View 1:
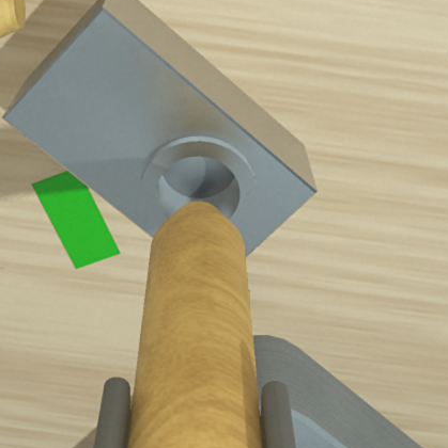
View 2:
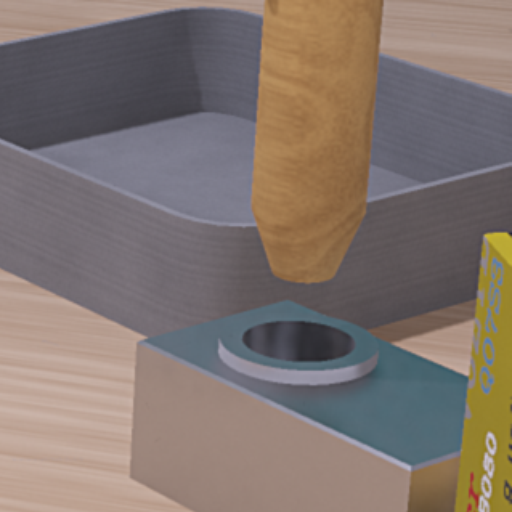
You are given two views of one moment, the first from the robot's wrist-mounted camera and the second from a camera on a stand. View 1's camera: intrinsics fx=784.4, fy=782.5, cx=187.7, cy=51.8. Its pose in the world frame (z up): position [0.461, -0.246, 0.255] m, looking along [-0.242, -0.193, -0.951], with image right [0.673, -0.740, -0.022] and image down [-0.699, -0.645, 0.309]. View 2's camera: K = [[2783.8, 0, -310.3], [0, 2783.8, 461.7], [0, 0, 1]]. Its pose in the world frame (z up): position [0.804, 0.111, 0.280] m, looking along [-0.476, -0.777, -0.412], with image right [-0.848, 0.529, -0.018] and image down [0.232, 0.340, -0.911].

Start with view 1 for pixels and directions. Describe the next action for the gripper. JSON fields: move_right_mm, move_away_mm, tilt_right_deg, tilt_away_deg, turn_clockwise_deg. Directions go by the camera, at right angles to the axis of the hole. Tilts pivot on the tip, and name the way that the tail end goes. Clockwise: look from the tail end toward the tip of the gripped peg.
{"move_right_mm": -0.1, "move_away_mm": 0.0, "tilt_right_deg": 0, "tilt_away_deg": 0, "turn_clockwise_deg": 0}
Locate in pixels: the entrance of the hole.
(198, 194)
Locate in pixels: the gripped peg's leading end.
(198, 222)
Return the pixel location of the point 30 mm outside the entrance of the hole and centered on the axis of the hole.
(197, 247)
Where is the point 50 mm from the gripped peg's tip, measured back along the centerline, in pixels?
(196, 336)
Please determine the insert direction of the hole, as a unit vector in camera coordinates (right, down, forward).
[0.02, -0.31, 0.95]
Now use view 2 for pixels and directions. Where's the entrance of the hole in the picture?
(298, 341)
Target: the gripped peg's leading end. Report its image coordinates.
(303, 272)
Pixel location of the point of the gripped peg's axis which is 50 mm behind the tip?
(319, 58)
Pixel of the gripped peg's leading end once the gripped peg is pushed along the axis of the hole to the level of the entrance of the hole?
(298, 341)
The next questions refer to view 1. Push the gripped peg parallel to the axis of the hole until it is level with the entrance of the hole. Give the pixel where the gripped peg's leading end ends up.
(198, 194)
